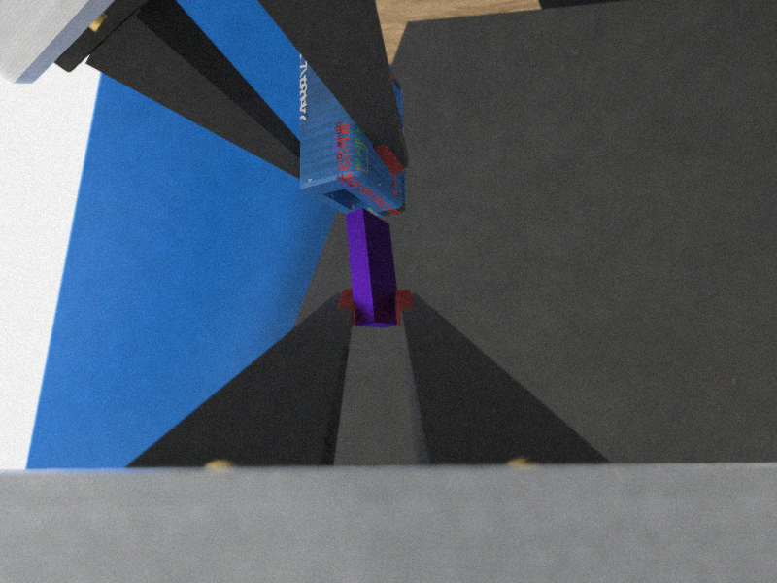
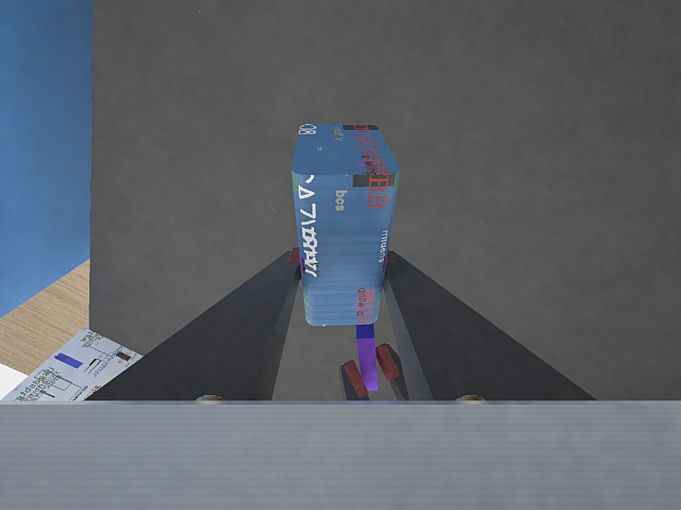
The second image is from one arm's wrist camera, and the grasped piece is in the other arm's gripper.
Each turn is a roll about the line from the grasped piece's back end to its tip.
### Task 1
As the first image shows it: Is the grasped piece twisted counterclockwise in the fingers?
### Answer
yes
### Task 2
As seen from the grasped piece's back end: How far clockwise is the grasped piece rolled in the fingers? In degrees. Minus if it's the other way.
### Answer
-32.1
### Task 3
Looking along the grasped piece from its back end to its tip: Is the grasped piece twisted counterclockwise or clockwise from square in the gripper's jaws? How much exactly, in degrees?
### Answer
32.1 degrees counterclockwise
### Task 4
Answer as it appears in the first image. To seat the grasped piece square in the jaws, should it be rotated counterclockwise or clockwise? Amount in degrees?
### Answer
32.1 degrees clockwise
